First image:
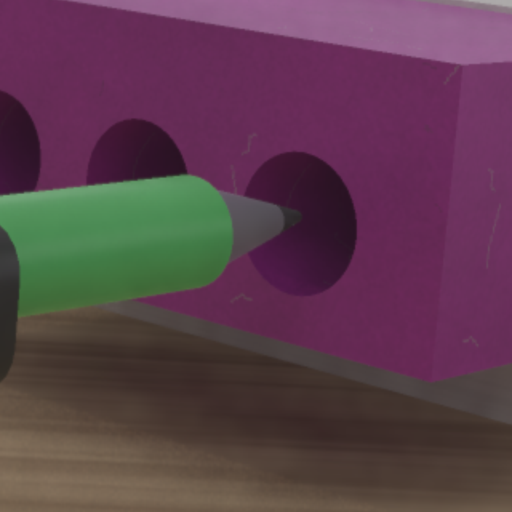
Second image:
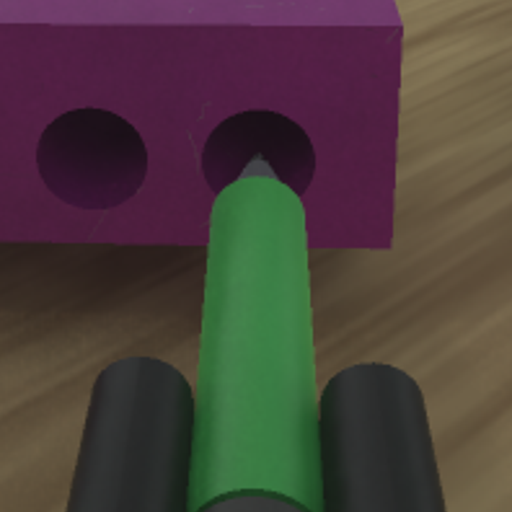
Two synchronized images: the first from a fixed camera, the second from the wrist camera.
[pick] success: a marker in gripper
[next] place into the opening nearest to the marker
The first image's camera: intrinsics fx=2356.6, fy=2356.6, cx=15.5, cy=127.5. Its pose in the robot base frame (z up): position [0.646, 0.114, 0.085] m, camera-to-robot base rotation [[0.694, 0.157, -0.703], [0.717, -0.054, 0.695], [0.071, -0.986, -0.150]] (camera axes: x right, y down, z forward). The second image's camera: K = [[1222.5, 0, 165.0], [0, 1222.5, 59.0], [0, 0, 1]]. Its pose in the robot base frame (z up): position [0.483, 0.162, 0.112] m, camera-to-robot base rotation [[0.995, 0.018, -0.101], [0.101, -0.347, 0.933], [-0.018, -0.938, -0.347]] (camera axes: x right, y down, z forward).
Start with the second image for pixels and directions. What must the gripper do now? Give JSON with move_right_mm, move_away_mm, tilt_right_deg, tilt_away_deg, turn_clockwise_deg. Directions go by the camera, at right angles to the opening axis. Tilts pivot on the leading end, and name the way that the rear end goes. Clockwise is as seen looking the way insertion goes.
{"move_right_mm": 0.0, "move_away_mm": 0.9, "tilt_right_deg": 0, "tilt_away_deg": 0, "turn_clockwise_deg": 0}
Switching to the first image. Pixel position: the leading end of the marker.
(297, 216)
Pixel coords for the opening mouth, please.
(297, 224)
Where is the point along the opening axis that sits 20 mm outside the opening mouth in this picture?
(186, 239)
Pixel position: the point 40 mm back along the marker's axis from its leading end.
(61, 249)
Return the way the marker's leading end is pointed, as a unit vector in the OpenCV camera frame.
[0.70, -0.06, 0.71]
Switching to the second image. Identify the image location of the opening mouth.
(258, 162)
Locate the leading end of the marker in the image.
(258, 157)
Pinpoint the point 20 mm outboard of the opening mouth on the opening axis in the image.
(257, 226)
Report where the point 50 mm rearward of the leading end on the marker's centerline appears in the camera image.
(256, 349)
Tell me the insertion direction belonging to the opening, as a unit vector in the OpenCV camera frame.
[0.07, -0.35, 0.93]
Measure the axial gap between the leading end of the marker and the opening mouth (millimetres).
0.2 mm
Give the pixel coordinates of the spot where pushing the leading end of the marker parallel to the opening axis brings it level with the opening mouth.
(258, 156)
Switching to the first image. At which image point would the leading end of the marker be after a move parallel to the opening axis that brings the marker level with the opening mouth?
(298, 216)
